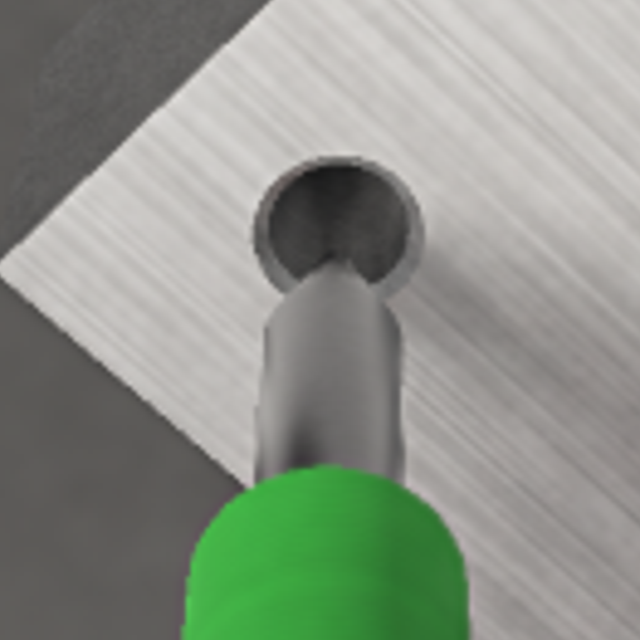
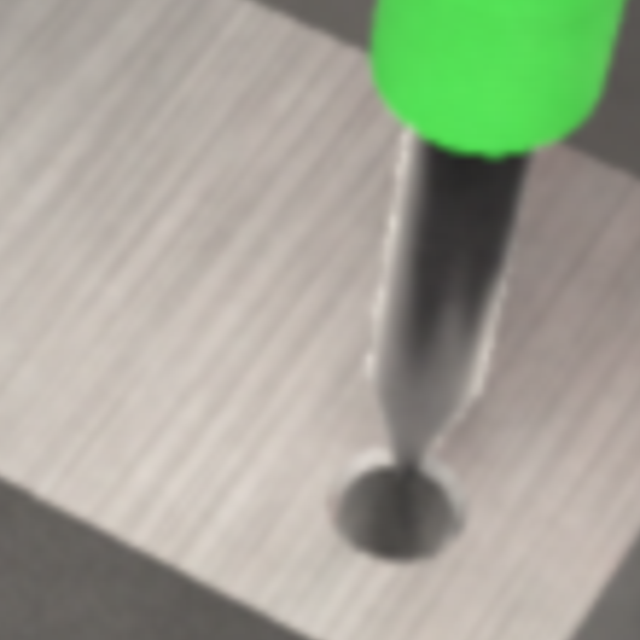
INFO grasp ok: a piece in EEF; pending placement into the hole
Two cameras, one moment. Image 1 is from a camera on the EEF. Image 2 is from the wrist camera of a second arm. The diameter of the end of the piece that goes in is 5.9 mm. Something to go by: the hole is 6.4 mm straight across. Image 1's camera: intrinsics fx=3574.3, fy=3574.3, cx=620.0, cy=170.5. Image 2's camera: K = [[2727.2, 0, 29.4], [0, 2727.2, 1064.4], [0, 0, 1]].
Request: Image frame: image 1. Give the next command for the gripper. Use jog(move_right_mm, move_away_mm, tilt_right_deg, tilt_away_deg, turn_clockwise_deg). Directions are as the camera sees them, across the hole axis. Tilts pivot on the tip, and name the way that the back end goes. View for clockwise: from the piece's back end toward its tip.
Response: jog(0.2, 0.0, 0, 0, 0)
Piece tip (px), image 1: (333, 260)
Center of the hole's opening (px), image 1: (338, 234)
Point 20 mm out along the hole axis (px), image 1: (335, 433)
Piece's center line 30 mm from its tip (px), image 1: (328, 594)
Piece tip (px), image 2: (403, 475)
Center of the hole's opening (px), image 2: (397, 505)
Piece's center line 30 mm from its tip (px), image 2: (487, 59)
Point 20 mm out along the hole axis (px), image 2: (445, 257)
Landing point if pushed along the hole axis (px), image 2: (397, 508)
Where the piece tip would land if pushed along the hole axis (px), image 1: (334, 233)
